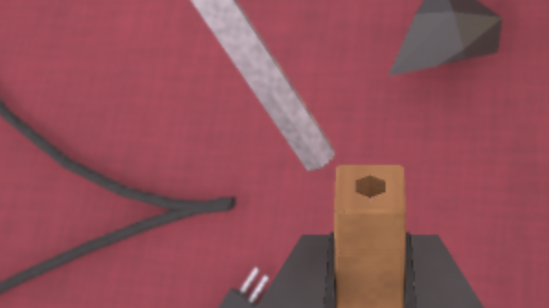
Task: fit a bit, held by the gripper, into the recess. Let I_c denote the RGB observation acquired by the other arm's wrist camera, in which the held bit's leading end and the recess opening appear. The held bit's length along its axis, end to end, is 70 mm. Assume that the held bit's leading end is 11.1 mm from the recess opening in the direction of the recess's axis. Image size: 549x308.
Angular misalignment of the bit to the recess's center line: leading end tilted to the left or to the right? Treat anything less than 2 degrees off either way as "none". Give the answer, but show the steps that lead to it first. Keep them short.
Leading end at (321, 159)
20 mm back along its center line: (243, 43)
If it were straight, that would be at (317, 27)
The difference has a component of 75.0 px to the left
At about 8.11 px/mm, that's 75.0 / 8.11 = 9.2 mm
Its tail end leans asin(9.2 / 20) = 27° that way, so its leading end points to the right
Answer: Right
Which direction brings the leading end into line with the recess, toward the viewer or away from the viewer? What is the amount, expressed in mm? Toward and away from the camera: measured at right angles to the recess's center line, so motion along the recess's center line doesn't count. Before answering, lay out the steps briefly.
Leading end at (321, 159), recess at (370, 186)
Gap along the axis ≈ 11.1 mm
Pushed straight in, it lands at (323, 224)
Its miss has a component of 37.4 px toward the viewer
Scale that way ≈ 4.62 px/mm
Offset = 37.4 / 4.62 = 8.1 mm
Answer: 8.1 mm away
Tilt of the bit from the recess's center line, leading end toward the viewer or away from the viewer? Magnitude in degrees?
1 degree toward
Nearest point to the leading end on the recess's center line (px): (370, 123)
